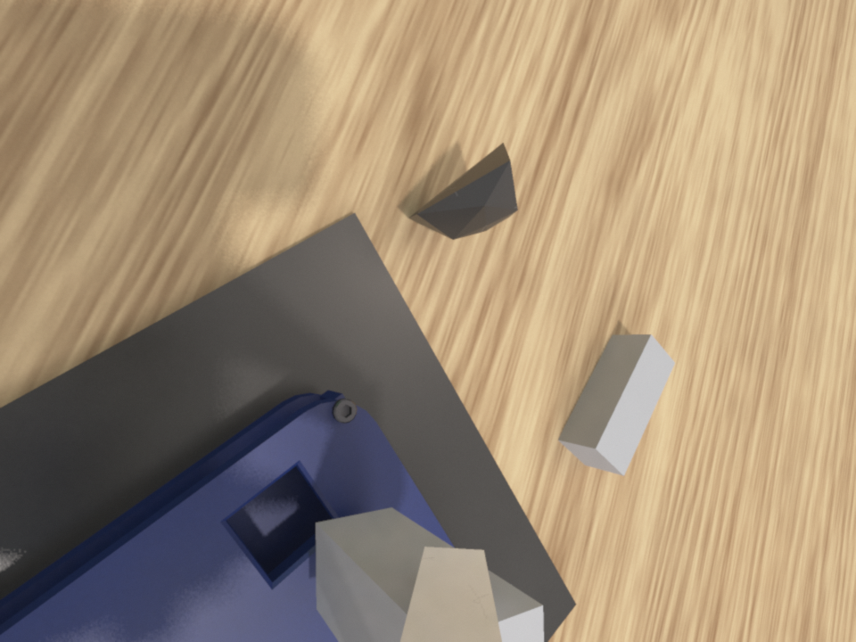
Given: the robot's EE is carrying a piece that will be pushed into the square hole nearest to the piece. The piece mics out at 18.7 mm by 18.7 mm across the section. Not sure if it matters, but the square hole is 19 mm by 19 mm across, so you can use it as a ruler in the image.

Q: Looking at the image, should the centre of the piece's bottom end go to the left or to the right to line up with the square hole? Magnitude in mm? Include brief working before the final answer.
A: Tip at [355, 555], square hole at [286, 523]
Gap along the axis ≈ 9.0 mm
Pushed straight in, it lands at [341, 542]
Its miss has a component of 57.2 px to the right
Scale that way ≈ 4.16 px/mm
Offset = 57.2 / 4.16 = 13.8 mm
So: 13.8 mm left

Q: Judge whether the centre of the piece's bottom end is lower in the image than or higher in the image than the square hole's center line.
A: Lower

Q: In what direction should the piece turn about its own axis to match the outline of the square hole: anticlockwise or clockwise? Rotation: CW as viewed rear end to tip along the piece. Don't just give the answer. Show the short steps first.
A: Across its tip, its midline runs from [316, 565] to [392, 546]
Matched to the square hole, that would run from [322, 586] to [386, 527]
So it's rolled about 32° clockwise
So: Anticlockwise
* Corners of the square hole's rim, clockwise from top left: [226, 521], [298, 465], [339, 525], [273, 584]
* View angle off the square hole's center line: 24°
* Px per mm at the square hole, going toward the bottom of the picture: 4.4
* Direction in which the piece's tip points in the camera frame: [-0.50, 0.04, 0.86]
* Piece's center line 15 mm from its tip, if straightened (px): [383, 582]
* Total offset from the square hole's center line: 15.4 mm
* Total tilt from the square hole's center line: 0°
